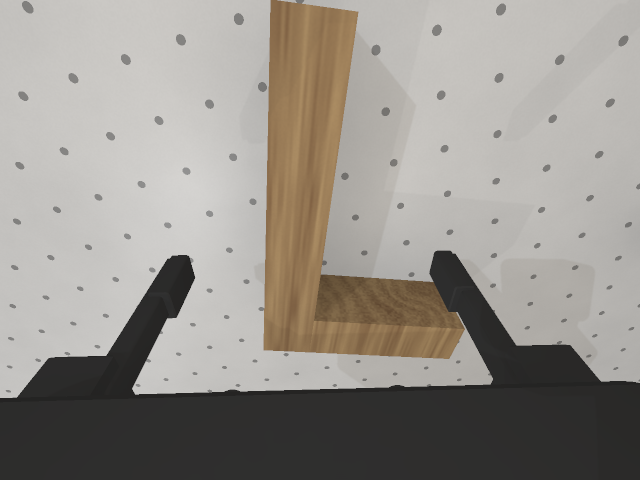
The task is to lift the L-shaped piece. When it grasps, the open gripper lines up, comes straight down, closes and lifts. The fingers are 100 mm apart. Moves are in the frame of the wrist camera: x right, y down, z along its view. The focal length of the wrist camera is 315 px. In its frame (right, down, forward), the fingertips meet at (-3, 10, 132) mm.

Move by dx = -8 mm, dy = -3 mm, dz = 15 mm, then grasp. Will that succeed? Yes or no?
Yes

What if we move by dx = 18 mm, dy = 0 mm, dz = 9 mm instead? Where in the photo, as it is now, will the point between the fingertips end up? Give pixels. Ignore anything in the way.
(354, 263)
